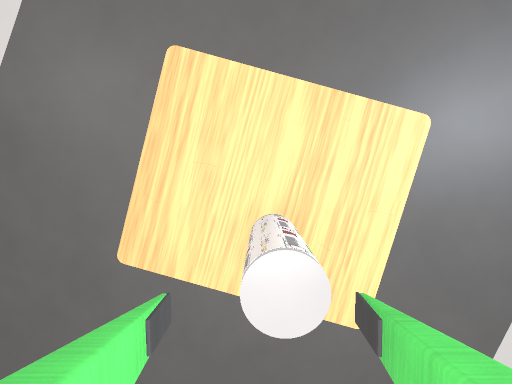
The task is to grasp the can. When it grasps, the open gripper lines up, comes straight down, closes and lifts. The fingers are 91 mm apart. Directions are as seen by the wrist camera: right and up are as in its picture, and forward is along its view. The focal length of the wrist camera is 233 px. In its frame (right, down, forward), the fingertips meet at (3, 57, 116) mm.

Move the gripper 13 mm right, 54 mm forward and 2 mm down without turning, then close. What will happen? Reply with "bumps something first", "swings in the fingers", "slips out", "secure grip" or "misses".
secure grip

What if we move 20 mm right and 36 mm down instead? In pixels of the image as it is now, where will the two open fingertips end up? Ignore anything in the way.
(211, 378) and (395, 379)

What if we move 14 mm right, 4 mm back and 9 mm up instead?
(196, 292) and (386, 291)

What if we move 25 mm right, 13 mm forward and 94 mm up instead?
(224, 127) and (389, 124)

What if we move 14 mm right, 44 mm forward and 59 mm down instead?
(215, 360) and (348, 360)
